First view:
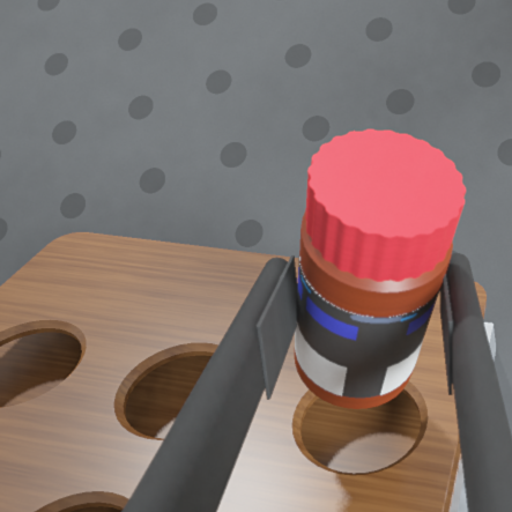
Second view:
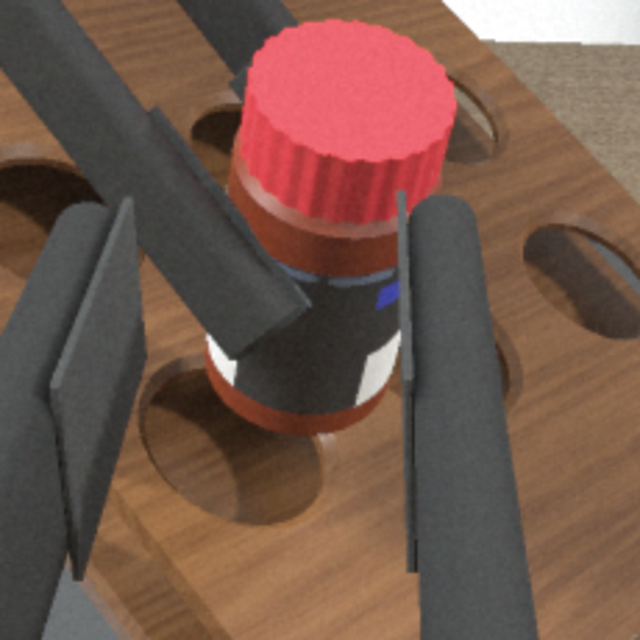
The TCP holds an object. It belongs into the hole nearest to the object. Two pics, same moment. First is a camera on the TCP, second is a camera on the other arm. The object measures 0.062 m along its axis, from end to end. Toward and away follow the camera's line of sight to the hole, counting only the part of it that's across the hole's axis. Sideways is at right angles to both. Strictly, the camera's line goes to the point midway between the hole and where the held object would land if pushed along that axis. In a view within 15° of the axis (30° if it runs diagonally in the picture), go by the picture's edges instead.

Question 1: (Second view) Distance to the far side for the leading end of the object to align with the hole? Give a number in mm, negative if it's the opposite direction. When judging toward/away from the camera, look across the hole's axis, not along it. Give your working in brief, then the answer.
The second view: leading end at [296, 368], hole at [241, 437]
The first view: leading end at [354, 359], hole at [360, 417]
Let g be the gap along the axis, d the offset away from the second view's camera, and s the offset to the right in the second view
s ≈ 1.7 mm
In the second view it looks 14.5 mm out along the axis: 0.69 g + 0.72 d = 14.5
In the first view it looks 0.2 mm across the axis (right is positive): -1.0 d - 0.06 s = 0.2
Solving: g = 21.3 mm, d = -0.3 mm
So: 0.3

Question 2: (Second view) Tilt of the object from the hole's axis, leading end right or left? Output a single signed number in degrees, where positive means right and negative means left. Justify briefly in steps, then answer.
Leading end at [296, 368]
50 mm back along its center line: [341, 149]
If it were straight, that would be at [429, 157]
The difference has a component of 78.5 px left
At about 6.88 px/mm, that's 78.5 / 6.88 = 11.4 mm
Its tail end leans asin(11.4 / 50) = 13° that way, so its leading end points right
So: 13

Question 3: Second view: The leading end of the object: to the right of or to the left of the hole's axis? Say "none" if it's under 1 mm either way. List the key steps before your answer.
Leading end at [296, 368], hole at [241, 437]
Gap along the axis ≈ 21.2 mm
Pushed straight in, it lands at [249, 443]
Its miss has a component of 9.9 px right
Scale that way ≈ 5.74 px/mm
Offset = 9.9 / 5.74 = 1.7 mm
So: Right

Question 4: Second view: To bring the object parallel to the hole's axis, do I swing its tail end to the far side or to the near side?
Far side
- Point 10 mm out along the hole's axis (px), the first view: [357, 393]
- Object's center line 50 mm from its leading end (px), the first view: [379, 224]
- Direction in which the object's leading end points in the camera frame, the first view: [-0.18, 0.61, 0.77]
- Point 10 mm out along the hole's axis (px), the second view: [263, 402]
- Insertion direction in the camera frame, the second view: [-0.43, 0.64, 0.64]
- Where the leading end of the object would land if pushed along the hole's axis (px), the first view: [360, 412]

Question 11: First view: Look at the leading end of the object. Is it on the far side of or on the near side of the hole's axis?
Far side

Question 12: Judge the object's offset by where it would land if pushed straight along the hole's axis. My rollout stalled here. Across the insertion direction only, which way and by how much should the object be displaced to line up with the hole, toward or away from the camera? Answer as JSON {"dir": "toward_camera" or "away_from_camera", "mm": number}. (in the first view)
{"dir": "toward_camera", "mm": 1.7}
